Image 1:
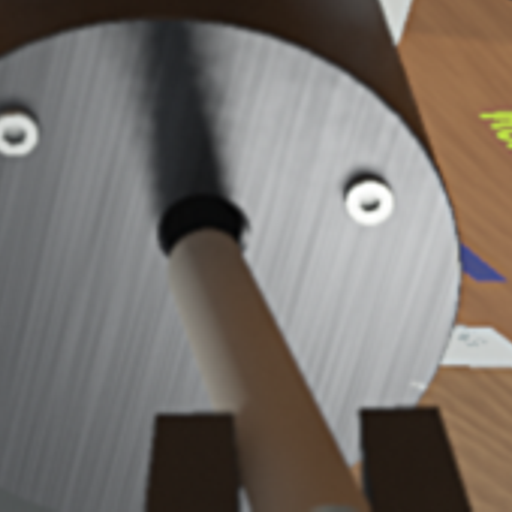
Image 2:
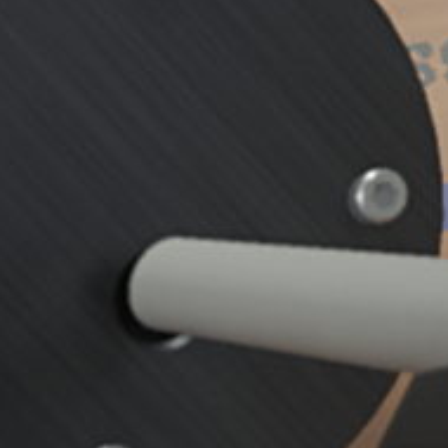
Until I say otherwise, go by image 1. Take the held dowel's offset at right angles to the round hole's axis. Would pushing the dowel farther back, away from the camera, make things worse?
Yes
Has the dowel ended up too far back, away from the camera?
Yes
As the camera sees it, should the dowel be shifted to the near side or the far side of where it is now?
the near side
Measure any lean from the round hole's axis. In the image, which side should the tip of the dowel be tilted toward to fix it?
Right
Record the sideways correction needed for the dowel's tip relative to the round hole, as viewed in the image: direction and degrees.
Right, 8°
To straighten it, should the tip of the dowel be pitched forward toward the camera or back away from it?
The tip should be pitched forward toward the camera.
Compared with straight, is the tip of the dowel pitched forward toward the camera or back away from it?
The tip is pitched back away from the camera.
